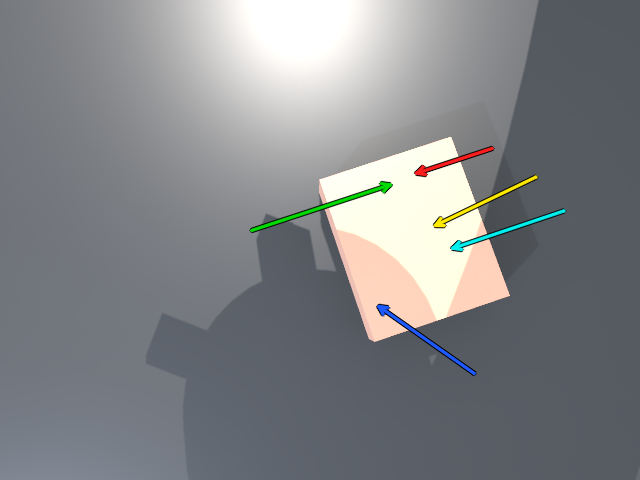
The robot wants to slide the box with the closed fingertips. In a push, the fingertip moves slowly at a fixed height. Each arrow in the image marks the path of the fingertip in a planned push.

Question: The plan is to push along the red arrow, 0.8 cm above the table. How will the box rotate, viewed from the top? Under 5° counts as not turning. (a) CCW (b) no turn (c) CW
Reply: a
